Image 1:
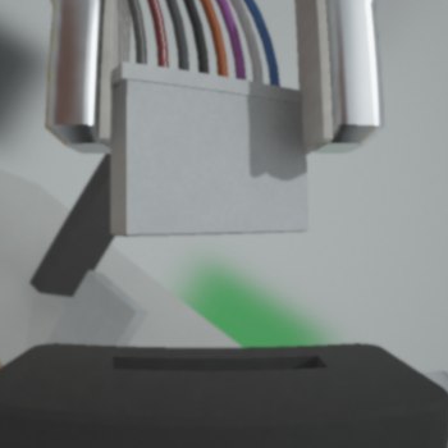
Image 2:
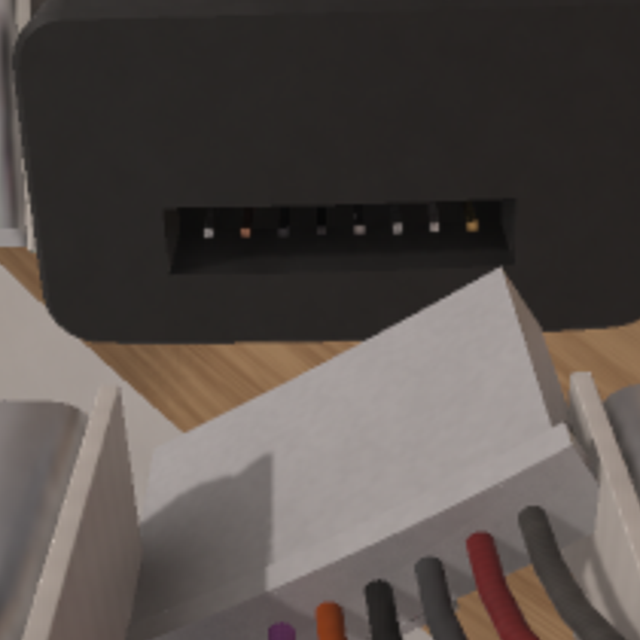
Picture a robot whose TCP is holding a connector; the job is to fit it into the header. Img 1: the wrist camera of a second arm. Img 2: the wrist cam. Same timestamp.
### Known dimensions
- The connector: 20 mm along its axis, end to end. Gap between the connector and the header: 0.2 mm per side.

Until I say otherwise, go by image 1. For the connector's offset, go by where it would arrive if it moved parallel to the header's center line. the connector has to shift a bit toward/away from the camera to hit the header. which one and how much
toward, 3.0 mm

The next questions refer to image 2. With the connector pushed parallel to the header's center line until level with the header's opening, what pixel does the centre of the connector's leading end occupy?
[340, 272]

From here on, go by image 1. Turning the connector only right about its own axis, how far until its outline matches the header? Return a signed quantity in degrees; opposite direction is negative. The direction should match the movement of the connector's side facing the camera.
-30

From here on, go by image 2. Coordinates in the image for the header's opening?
[340, 239]

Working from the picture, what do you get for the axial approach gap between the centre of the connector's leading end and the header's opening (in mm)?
16.5

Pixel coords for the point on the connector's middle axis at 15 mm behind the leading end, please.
[350, 537]

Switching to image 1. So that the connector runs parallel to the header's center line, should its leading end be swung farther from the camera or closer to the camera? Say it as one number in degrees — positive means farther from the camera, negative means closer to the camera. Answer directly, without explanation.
0

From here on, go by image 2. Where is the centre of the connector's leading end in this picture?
[342, 390]

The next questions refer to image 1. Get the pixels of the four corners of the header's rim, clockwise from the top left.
[113, 356], [317, 355], [328, 367], [104, 368]

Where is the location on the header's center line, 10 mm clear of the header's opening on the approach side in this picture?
[216, 286]

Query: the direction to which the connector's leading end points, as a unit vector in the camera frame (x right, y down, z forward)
[0.02, 1.00, -0.06]

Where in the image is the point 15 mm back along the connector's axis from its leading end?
[214, 120]

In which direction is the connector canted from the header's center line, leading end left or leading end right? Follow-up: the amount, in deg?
1° right

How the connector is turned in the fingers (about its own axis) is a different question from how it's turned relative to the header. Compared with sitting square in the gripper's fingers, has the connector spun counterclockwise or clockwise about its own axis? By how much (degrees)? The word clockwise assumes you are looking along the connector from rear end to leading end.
30° counterclockwise

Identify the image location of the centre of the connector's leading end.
[216, 234]

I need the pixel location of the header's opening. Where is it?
[216, 364]

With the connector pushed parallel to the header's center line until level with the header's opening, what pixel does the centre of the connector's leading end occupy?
[216, 358]

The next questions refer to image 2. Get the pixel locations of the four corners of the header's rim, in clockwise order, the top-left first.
[162, 208], [516, 198], [514, 265], [168, 275]

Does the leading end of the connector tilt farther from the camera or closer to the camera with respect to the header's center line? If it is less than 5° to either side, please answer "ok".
ok
